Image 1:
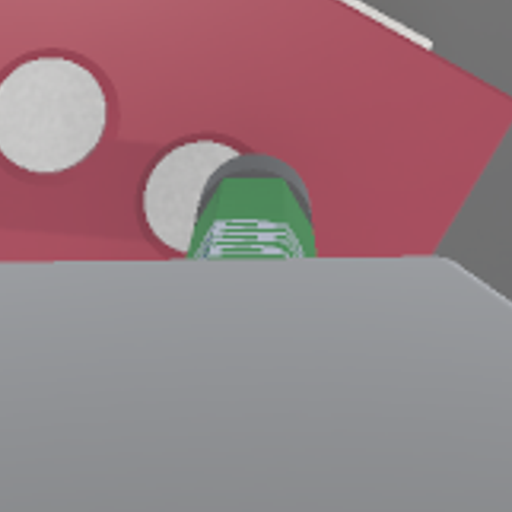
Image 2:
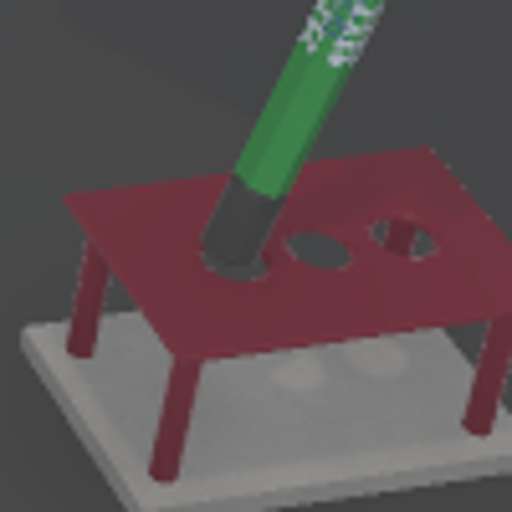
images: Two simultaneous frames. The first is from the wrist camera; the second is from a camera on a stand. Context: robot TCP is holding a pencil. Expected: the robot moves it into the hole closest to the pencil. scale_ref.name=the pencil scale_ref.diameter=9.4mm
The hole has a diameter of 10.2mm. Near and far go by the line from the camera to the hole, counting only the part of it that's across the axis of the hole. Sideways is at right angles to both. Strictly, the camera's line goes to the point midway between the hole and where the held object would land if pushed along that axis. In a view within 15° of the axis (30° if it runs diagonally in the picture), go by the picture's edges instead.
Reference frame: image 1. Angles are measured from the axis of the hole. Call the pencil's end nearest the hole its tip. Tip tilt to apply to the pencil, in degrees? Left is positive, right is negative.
+15°

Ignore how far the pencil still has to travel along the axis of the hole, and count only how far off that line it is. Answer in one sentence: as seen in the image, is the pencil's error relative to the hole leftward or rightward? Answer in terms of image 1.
Its error is rightward.

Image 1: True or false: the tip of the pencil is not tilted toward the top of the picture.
True

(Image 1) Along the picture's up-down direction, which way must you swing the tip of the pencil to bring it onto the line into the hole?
Upward

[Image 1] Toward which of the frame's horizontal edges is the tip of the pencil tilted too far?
Toward the bottom edge
